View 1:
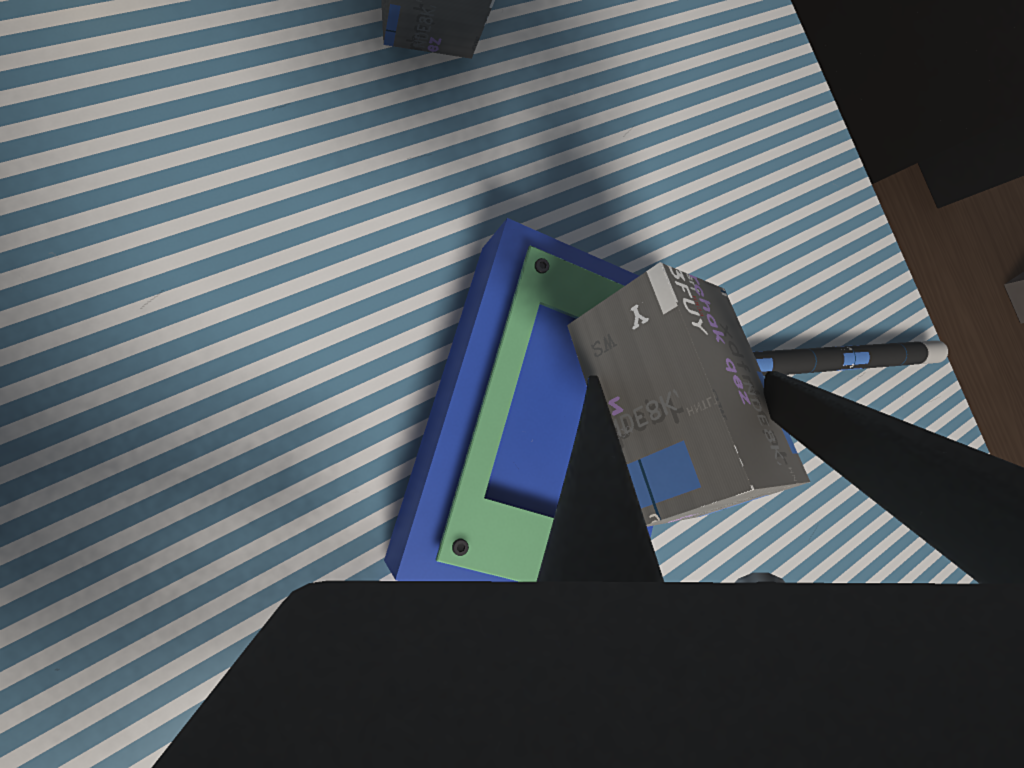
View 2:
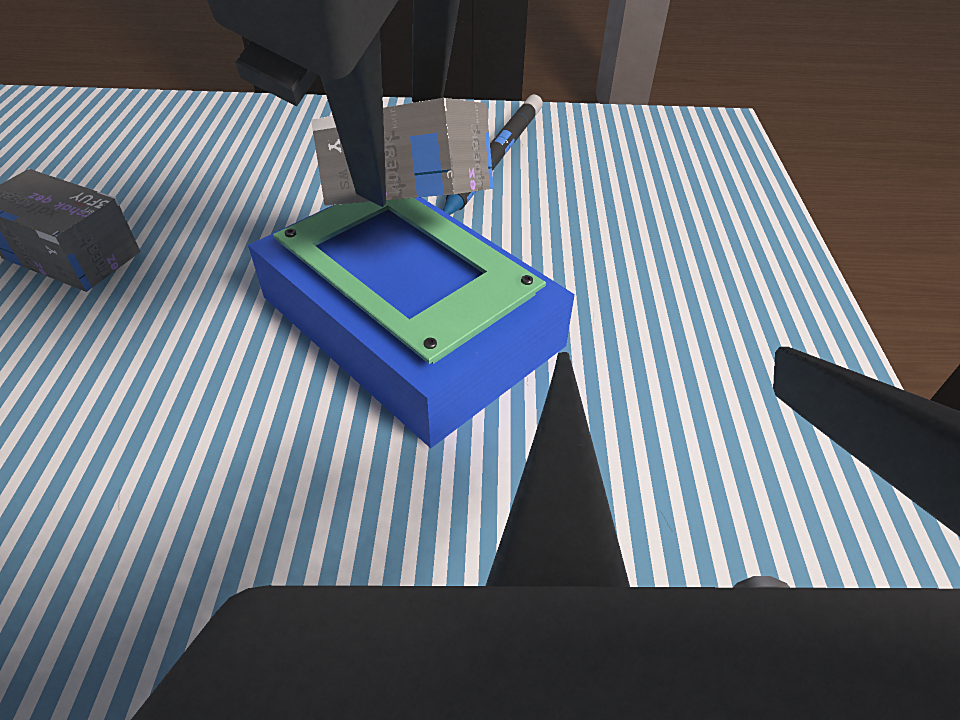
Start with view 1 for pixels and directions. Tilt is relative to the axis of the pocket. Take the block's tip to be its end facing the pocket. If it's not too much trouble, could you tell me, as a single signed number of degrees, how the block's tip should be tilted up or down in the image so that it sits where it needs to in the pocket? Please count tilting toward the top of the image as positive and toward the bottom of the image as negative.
+17.8°
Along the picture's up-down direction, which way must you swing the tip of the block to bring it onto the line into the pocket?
Upward
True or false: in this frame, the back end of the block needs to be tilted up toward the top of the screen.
False
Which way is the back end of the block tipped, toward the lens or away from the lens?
Away from the lens
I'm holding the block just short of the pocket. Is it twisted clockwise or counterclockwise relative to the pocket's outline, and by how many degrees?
Counterclockwise, 21.6 degrees.
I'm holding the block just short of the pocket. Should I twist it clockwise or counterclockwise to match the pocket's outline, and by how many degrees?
Clockwise, 21.6 degrees.
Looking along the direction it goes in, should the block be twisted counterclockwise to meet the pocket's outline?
No.
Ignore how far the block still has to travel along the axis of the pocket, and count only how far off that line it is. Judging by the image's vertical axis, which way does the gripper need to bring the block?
Up
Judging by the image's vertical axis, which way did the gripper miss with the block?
Down
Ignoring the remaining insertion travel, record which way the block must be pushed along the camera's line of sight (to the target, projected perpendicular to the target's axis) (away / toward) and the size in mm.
Toward, 7.7 mm
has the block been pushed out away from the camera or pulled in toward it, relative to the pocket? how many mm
pushed out away from the camera, 7.7 mm
